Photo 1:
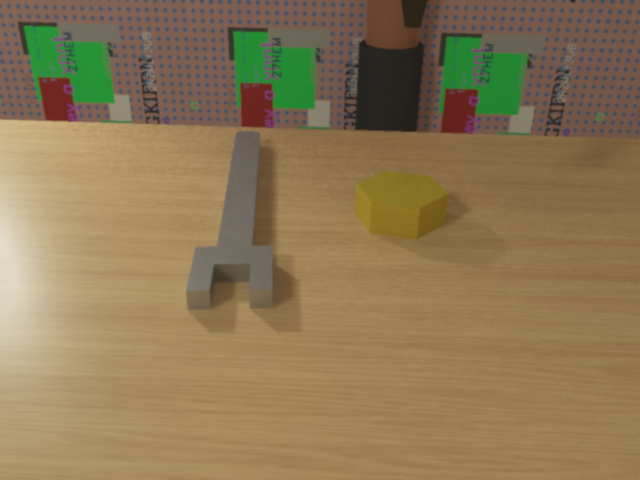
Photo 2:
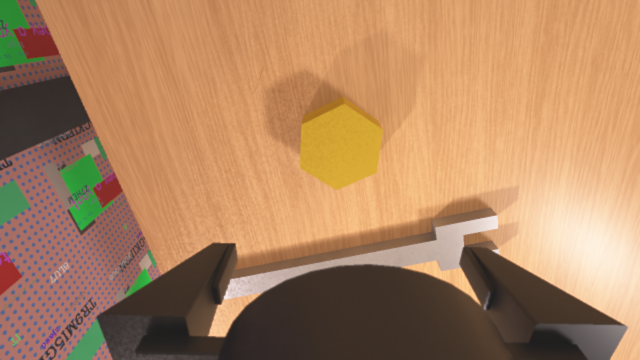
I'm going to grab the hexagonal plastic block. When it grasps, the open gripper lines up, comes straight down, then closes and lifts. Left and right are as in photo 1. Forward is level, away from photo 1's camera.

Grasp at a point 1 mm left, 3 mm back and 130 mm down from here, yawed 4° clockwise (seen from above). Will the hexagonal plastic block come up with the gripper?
Yes.
